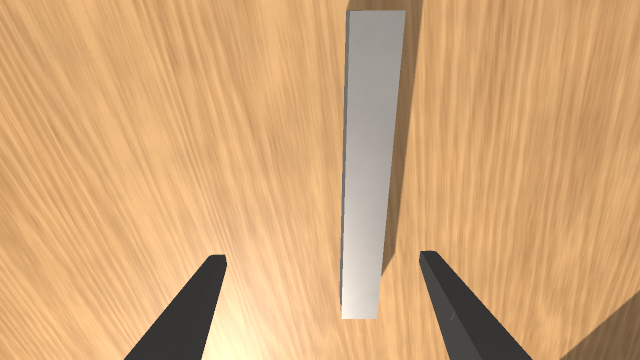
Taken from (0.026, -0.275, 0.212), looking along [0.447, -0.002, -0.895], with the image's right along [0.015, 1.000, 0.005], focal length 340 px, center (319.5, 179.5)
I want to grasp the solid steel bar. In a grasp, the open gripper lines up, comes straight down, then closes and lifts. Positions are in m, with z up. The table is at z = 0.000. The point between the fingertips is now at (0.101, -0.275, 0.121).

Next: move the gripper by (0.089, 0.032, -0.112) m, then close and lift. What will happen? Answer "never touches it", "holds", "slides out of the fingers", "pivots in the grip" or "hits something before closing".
pivots in the grip

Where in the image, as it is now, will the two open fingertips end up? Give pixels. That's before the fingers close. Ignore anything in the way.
(321, 253) and (408, 252)

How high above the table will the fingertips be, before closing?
0.009 m

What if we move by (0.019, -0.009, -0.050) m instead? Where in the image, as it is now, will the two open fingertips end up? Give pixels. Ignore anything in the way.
(237, 223) and (369, 221)

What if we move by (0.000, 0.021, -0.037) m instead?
(294, 201) and (444, 198)

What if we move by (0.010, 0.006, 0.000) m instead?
(247, 282) and (433, 278)

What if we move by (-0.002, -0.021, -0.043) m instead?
(202, 193) and (348, 190)

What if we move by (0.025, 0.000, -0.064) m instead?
(261, 217) and (382, 215)

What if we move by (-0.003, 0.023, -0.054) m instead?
(300, 179) and (437, 176)

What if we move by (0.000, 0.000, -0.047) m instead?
(251, 192) and (392, 189)

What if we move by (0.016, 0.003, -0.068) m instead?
(265, 199) and (387, 197)
